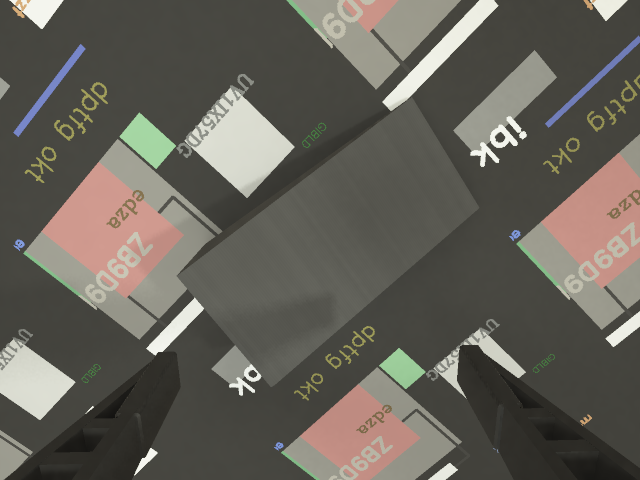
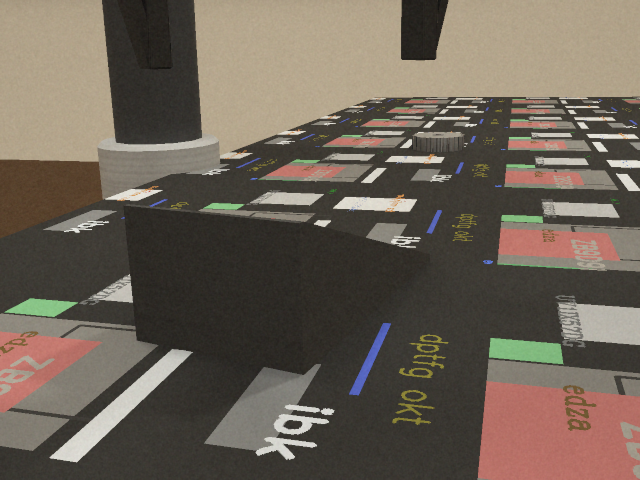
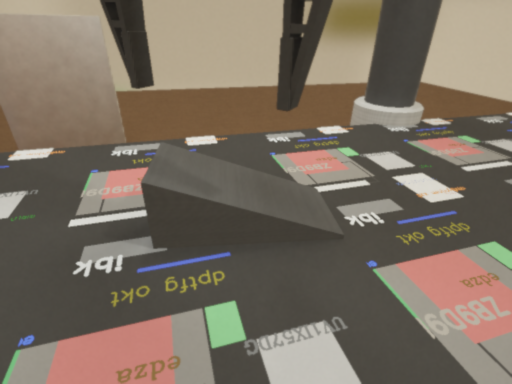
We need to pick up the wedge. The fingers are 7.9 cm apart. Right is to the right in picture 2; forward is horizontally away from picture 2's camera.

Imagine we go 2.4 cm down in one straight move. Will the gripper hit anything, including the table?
No.
